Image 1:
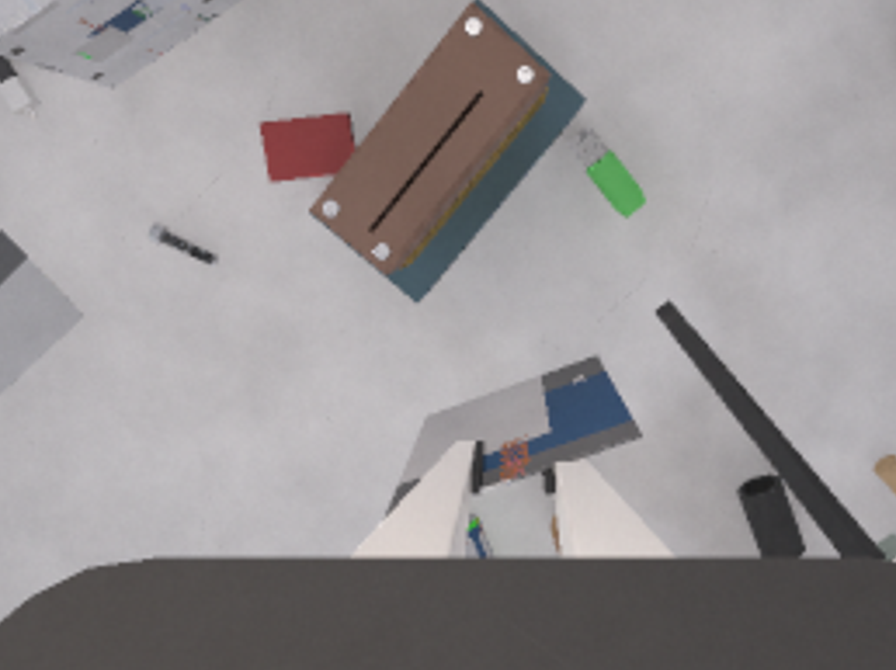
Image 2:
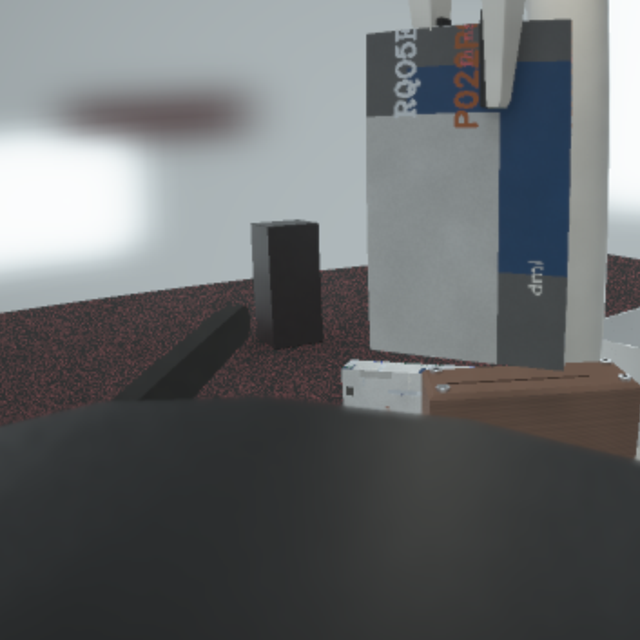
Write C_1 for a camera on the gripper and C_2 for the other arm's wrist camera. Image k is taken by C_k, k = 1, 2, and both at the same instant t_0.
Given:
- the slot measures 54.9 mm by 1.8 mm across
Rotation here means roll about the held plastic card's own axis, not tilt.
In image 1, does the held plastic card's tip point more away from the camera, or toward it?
Away

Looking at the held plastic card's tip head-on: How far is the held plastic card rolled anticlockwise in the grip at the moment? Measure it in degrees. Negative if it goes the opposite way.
-20

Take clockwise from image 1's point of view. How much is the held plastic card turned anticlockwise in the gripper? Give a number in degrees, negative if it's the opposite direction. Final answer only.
+20
